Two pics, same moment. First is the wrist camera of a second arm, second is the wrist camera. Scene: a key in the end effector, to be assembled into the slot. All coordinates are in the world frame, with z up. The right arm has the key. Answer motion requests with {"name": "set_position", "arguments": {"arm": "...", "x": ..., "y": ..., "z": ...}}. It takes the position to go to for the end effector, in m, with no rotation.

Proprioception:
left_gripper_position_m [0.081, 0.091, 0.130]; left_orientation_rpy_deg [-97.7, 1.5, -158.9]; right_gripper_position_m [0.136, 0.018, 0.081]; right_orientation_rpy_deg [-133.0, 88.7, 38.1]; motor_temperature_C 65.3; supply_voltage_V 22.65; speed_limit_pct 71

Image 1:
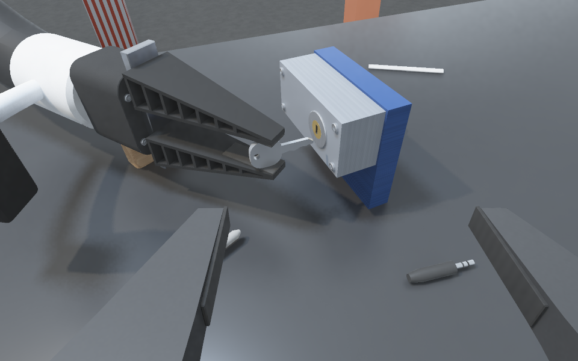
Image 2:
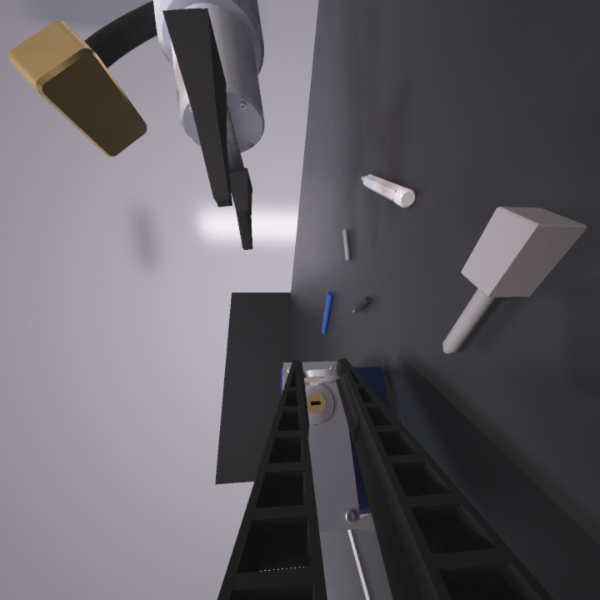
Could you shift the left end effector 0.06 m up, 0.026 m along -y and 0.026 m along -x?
{"name": "set_position", "arguments": {"arm": "left", "x": 0.055, "y": 0.065, "z": 0.190}}
